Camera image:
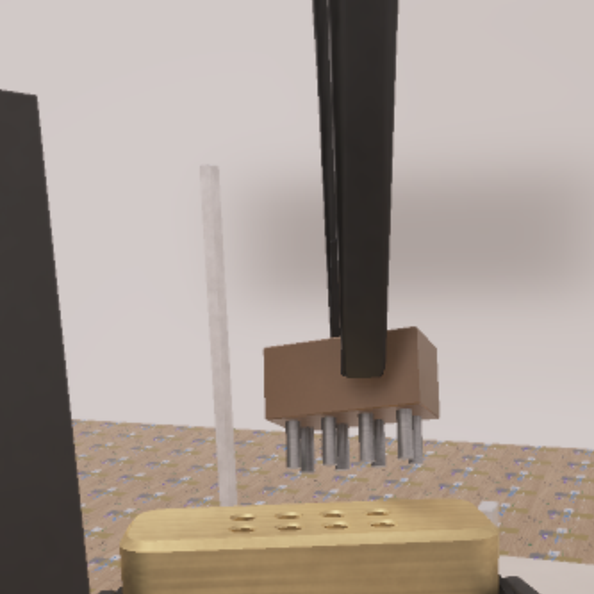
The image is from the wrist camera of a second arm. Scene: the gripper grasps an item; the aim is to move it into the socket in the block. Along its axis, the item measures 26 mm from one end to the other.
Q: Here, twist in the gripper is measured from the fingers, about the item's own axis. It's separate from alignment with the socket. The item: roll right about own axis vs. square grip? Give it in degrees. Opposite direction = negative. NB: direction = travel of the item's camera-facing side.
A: -24

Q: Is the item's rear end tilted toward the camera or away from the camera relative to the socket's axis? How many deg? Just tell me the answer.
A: 19° away

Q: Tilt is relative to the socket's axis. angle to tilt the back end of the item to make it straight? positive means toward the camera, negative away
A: +19°

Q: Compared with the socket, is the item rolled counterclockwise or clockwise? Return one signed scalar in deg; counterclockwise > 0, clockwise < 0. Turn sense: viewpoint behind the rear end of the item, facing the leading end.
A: -23

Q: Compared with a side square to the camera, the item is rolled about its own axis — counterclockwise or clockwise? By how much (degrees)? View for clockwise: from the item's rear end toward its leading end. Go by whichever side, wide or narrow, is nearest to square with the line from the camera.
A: 18° clockwise

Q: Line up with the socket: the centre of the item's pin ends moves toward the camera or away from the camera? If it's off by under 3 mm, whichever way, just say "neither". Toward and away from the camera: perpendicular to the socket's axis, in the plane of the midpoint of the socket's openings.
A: toward

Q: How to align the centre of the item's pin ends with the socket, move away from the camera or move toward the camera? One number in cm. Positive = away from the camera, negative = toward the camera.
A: -3.18

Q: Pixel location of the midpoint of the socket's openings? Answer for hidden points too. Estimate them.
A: (311, 520)

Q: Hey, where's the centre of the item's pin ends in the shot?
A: (354, 465)

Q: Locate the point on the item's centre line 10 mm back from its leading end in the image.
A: (353, 418)

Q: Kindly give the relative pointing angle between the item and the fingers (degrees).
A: 22

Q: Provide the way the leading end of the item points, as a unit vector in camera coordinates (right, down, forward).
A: [0.02, 0.99, -0.13]

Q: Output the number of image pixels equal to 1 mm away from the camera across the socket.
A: 1.4

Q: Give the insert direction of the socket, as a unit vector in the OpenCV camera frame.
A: [0.03, 0.98, 0.21]

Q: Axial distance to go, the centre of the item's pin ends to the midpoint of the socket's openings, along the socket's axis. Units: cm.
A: 0.33 cm

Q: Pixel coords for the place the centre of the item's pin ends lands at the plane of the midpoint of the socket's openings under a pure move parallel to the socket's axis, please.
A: (355, 481)
